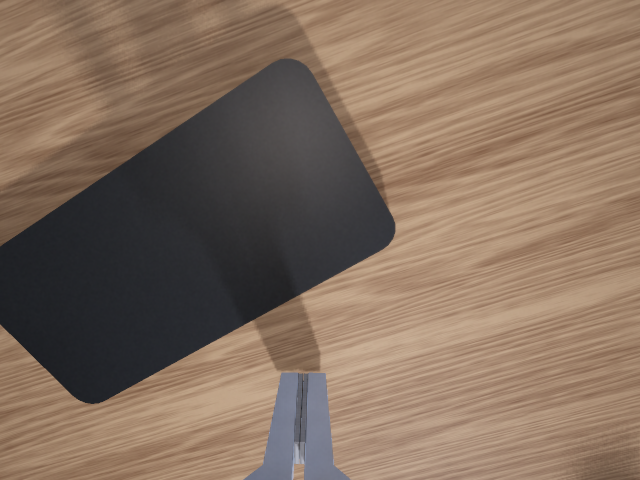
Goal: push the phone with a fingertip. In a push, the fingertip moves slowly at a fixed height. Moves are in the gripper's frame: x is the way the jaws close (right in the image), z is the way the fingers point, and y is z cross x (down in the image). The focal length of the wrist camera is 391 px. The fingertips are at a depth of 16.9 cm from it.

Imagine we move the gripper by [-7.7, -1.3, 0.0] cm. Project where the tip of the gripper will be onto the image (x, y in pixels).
[119, 356]

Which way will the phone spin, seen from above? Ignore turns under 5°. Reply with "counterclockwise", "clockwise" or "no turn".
clockwise

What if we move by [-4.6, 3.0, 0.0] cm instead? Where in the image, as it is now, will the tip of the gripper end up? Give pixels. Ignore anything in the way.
[202, 434]

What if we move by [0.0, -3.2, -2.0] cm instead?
[301, 348]

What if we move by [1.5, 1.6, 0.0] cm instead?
[338, 411]
